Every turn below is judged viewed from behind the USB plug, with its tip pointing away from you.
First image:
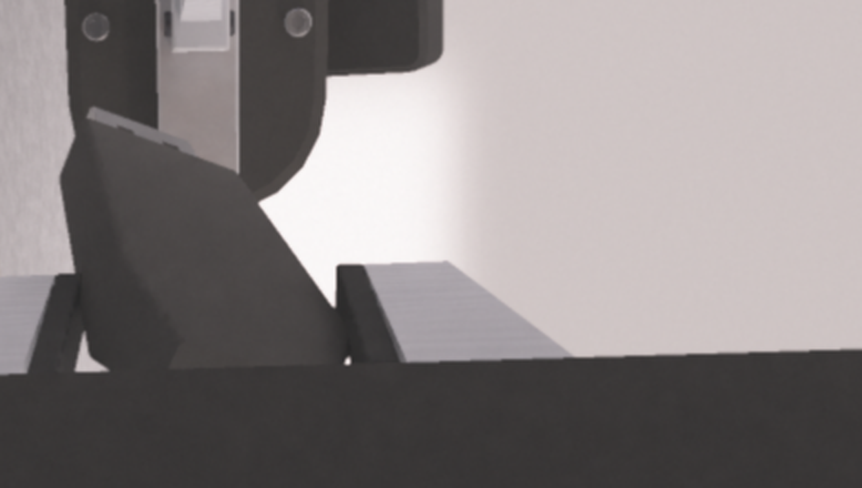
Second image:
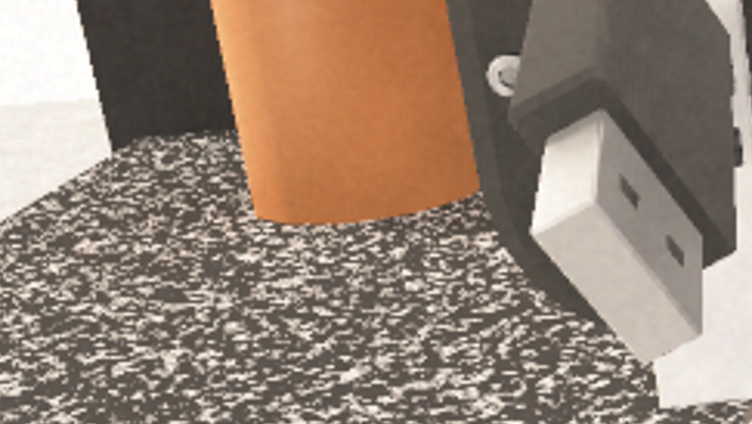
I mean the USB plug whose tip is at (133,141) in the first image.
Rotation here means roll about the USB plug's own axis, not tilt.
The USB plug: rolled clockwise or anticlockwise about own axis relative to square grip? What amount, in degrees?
Clockwise, 26 degrees
